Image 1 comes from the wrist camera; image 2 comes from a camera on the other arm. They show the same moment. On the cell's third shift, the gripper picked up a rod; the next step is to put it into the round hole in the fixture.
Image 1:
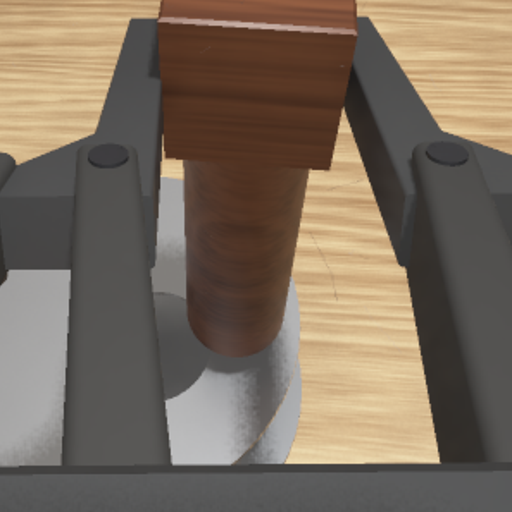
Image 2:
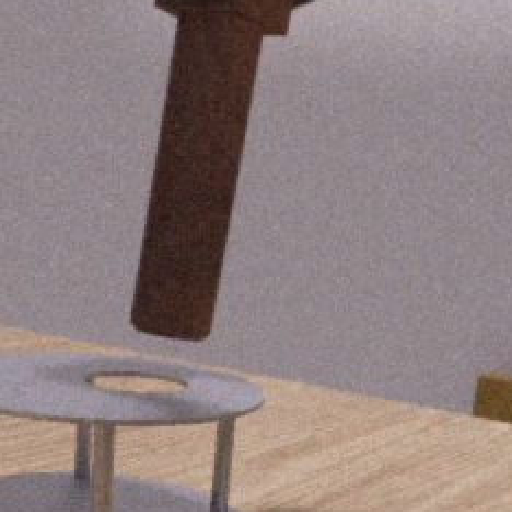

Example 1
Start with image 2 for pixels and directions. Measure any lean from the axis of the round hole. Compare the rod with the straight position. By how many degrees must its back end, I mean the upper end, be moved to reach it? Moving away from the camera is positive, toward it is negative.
-3.0°

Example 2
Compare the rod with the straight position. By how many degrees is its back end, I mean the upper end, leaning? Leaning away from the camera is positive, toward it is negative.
+3.0°

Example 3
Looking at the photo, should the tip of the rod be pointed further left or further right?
It should be pointed further right.

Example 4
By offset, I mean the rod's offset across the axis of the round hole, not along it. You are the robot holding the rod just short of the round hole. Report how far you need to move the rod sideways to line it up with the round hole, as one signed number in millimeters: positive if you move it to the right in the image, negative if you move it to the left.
-8 mm

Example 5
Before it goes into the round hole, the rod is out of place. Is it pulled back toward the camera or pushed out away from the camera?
Pushed out

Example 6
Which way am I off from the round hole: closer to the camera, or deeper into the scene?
Deeper into the scene.
